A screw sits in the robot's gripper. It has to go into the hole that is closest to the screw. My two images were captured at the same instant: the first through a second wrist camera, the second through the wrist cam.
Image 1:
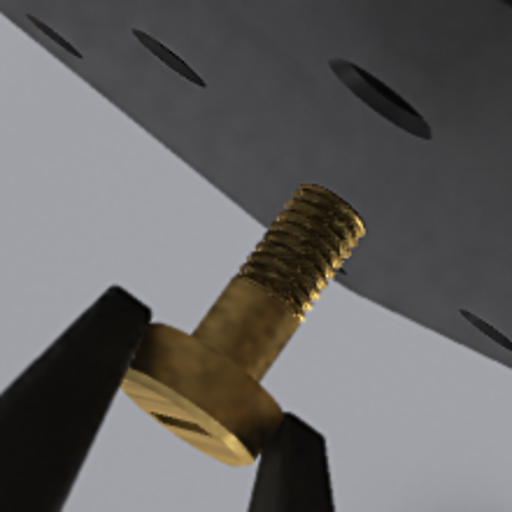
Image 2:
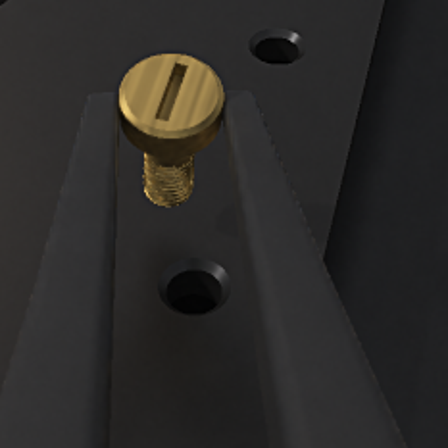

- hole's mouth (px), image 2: (194, 286)
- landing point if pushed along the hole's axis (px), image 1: (384, 138)
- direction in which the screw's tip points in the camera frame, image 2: [-0.07, 0.69, 0.72]
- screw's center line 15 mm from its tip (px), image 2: (170, 133)
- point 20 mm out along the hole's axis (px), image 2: (197, 195)
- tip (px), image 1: (332, 208)
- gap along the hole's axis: 8.4 mm
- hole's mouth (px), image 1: (380, 98)
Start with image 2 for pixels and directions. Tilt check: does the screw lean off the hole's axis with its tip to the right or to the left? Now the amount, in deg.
1° left
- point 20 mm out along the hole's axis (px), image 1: (243, 283)
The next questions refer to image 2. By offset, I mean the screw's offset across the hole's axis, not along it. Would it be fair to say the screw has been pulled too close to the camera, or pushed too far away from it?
pushed
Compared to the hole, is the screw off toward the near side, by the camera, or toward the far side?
Toward the far side, 12.9 mm.
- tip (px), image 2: (168, 186)
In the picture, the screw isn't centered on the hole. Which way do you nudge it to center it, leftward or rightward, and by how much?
Rightward, 4.4 mm
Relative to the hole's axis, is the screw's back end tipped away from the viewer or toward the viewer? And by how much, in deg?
12° toward
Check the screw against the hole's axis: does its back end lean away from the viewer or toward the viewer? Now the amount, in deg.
12° toward
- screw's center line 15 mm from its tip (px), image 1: (244, 332)
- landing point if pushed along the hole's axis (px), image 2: (168, 223)
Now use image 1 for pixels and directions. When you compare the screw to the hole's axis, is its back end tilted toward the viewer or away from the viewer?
toward
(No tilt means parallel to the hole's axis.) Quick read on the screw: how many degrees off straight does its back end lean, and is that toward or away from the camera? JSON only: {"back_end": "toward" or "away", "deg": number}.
{"back_end": "toward", "deg": 12}
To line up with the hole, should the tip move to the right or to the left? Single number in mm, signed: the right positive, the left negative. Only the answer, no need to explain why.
-2.5
